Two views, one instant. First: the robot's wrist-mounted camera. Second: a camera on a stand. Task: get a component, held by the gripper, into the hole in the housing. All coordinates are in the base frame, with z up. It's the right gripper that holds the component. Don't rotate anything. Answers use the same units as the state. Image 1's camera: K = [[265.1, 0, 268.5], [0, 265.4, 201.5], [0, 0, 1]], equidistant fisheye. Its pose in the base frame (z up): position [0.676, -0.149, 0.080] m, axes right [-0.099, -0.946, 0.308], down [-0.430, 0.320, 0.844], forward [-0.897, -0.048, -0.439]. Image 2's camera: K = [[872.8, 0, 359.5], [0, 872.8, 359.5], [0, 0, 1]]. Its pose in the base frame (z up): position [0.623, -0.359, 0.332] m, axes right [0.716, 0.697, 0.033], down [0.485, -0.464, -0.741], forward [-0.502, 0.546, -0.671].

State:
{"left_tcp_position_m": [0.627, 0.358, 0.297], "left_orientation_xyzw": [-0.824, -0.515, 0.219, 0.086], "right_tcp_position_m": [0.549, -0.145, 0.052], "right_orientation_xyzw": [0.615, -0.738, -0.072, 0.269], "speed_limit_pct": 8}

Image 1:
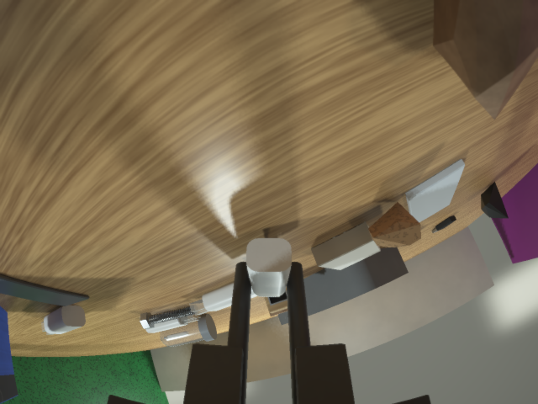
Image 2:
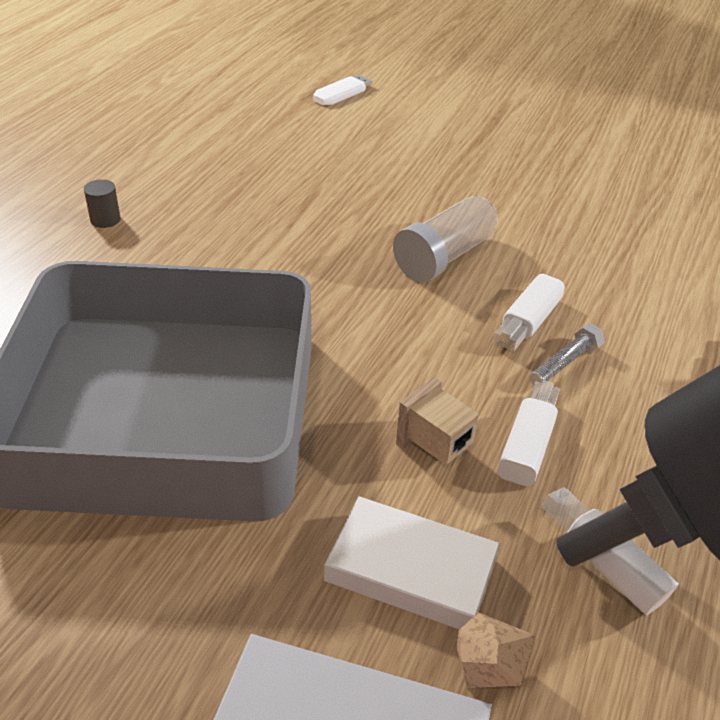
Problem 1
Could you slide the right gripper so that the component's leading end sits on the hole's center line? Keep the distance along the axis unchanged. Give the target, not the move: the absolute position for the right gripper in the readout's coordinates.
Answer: [0.549, -0.147, 0.052]
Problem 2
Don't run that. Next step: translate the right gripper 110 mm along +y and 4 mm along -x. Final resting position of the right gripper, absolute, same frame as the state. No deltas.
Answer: [0.545, -0.035, 0.052]
